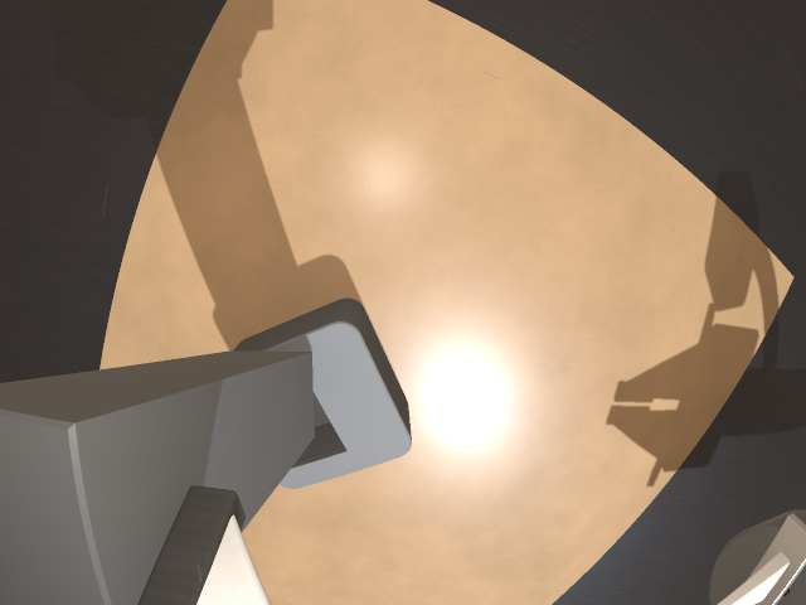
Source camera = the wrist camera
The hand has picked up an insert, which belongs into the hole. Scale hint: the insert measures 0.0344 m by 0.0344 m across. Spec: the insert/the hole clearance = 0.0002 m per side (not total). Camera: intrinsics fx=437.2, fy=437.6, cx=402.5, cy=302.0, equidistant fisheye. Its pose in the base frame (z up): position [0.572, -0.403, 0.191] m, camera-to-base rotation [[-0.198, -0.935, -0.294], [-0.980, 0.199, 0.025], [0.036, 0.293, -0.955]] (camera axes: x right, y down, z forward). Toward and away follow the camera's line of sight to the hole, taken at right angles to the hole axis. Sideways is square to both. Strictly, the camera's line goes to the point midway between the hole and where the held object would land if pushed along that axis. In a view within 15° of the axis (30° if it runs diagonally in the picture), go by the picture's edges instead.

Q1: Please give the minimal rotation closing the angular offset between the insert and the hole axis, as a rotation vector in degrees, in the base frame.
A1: [-2, -20, 0]

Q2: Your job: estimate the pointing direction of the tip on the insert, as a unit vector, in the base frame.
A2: [-0.34, 0.04, -0.94]

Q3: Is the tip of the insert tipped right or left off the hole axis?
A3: Right

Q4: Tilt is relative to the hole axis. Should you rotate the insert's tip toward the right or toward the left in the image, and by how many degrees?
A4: Toward the left, 10°

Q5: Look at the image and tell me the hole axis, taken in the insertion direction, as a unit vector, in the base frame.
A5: [0.00, 0.00, -1.00]

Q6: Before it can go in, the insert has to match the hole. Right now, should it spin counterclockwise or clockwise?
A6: counterclockwise

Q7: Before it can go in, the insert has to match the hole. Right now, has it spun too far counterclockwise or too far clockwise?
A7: clockwise

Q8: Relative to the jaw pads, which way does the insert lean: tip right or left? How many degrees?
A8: 0°

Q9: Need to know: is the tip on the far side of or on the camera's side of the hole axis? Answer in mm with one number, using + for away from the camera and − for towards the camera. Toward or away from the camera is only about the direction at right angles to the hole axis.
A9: -18

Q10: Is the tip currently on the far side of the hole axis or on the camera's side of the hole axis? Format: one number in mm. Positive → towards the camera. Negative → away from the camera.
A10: 18

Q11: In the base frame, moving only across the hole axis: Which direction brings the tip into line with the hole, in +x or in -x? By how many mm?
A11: 23 mm -x

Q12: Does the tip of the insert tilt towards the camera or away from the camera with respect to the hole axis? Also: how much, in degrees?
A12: 18° away

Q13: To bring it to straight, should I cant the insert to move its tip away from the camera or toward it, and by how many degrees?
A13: Tip toward the camera, 18°

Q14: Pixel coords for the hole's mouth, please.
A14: [294, 432]

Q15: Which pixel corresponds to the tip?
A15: [272, 393]

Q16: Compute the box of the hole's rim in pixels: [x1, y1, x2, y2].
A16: [241, 387, 347, 471]

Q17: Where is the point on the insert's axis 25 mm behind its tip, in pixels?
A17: [251, 404]

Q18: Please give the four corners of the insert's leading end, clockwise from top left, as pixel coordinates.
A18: [233, 352], [311, 353], [313, 435], [236, 431]

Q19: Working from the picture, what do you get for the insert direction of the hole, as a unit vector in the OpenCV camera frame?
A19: [-0.04, -0.29, 0.96]

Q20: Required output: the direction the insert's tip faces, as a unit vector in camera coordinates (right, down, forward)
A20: [-0.01, 0.05, 1.00]

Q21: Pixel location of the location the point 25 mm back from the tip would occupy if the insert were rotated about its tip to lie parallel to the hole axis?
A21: [256, 427]

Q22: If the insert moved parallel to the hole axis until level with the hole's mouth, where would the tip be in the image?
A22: [275, 386]
